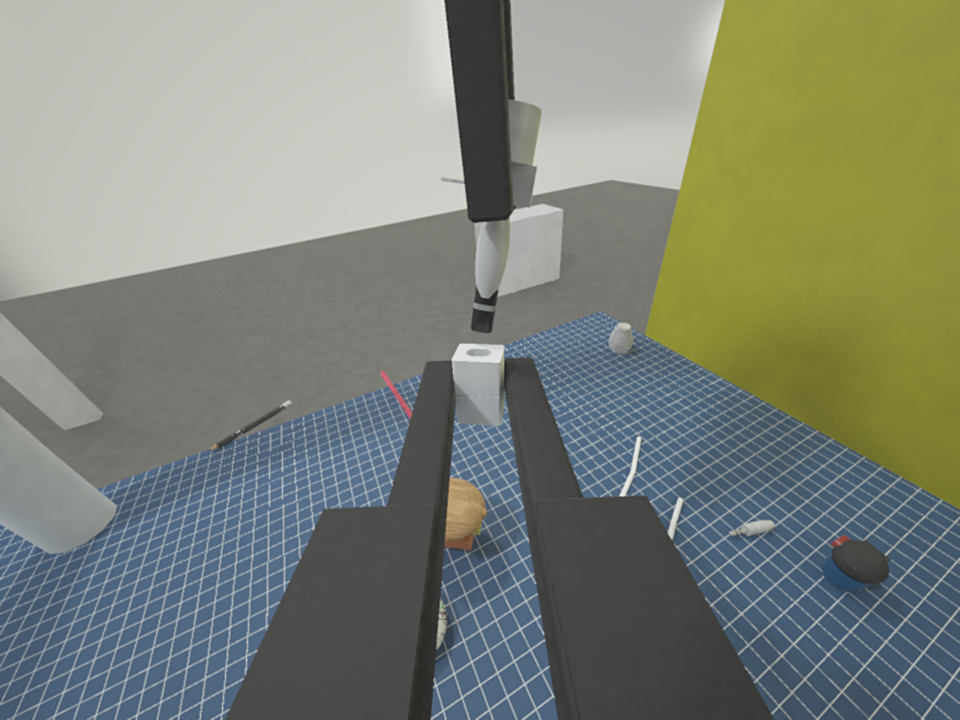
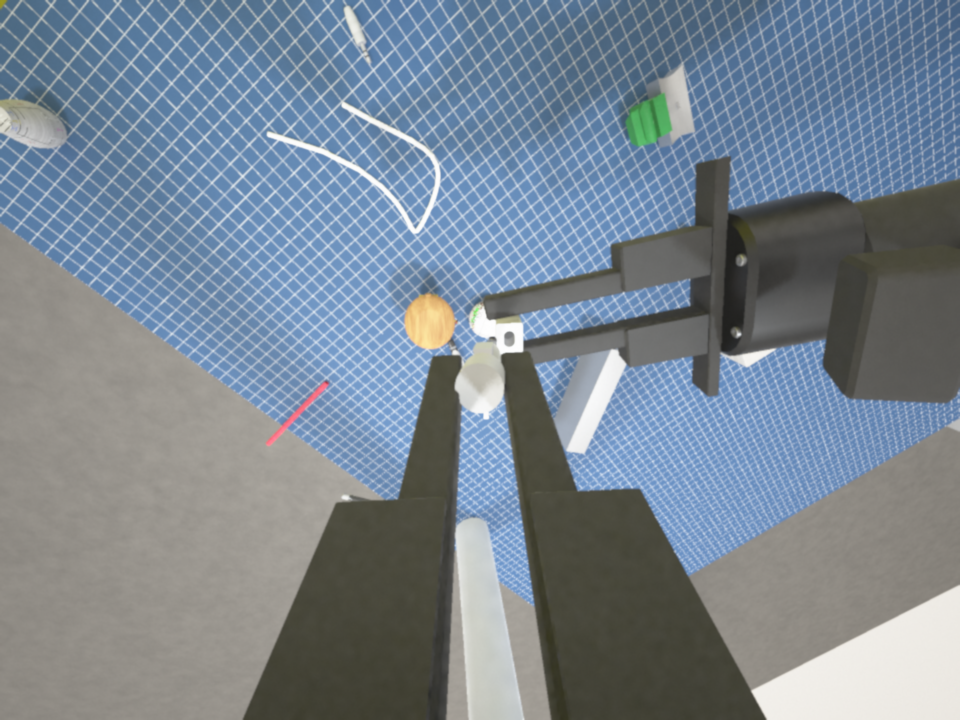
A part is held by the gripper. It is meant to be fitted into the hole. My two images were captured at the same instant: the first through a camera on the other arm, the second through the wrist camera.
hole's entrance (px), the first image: [478, 352]
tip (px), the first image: [481, 330]
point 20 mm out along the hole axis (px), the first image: [476, 296]
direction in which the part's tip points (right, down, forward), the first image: [-0.13, 0.90, 0.41]
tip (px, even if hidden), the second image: [492, 343]
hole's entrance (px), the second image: [509, 339]
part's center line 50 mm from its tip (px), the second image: [484, 372]
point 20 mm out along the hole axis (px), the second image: [512, 354]
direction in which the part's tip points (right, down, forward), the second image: [0.10, -0.25, 0.96]
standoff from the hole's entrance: 4.8 mm
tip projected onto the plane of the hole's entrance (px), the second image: [492, 340]
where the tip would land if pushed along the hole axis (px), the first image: [481, 342]
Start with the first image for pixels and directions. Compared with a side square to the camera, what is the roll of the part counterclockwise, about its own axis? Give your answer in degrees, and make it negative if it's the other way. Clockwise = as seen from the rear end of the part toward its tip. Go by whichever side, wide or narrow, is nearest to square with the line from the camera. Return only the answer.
-6
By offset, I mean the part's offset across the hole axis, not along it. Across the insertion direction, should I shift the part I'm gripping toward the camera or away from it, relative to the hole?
I should shift it toward the camera.
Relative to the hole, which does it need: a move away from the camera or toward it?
toward
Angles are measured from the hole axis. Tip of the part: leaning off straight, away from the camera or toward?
Toward
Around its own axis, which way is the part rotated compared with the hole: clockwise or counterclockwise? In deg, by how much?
0°
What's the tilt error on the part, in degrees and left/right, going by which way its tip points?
10° left
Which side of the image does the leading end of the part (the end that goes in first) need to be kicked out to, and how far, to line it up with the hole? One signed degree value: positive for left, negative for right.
-10°
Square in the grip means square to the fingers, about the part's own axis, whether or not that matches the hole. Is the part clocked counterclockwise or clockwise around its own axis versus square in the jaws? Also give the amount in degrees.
clockwise, 1°
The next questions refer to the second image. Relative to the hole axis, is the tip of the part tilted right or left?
right
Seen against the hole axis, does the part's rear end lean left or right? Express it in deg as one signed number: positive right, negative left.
-4
